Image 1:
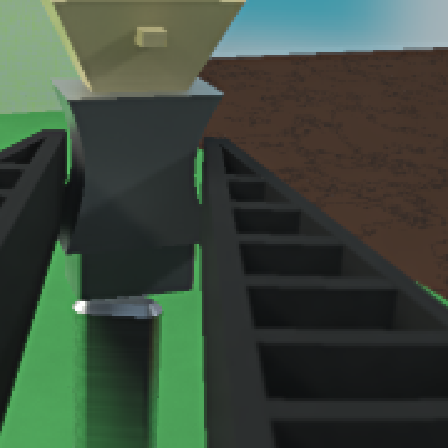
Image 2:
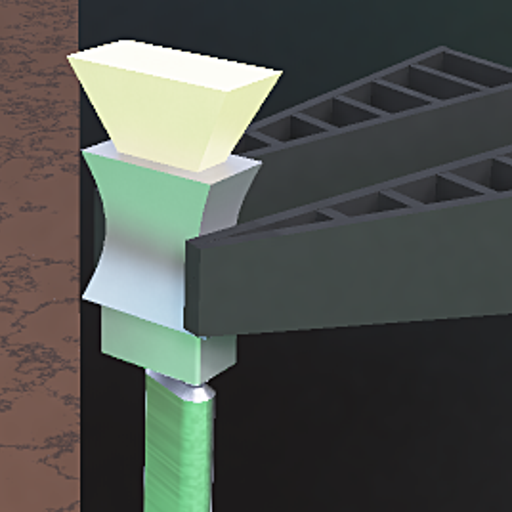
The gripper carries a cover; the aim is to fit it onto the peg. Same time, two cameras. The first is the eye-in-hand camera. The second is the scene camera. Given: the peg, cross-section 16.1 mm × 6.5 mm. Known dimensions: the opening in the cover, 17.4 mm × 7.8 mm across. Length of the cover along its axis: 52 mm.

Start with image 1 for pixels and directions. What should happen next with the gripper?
Twist the cover 19° clockwise, as seen from its back end. Move the cover 2 mm left and 1 mm toward the camera. Then slide it straight on.

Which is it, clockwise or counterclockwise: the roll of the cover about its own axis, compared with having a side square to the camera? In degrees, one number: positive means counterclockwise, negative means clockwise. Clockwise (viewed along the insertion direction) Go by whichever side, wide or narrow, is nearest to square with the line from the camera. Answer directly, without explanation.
+17

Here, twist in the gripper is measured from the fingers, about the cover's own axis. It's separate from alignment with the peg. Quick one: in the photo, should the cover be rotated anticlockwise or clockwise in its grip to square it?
It should be rotated clockwise in its grip.

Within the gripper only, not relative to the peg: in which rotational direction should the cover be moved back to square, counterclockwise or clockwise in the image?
Clockwise
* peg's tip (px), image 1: (118, 299)
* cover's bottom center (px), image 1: (128, 283)
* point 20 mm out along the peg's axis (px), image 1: (120, 195)
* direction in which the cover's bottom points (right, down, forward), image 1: [-0.05, 0.97, 0.24]
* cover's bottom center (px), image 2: (167, 357)
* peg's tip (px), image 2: (180, 373)
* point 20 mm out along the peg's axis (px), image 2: (182, 265)
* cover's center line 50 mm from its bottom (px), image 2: (172, 74)
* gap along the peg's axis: 3 mm
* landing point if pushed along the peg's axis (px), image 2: (167, 371)
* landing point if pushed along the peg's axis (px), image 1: (128, 296)

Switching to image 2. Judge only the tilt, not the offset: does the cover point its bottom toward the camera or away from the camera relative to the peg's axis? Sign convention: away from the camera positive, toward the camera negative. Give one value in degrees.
0

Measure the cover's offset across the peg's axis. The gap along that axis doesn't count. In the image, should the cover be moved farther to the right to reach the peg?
Yes
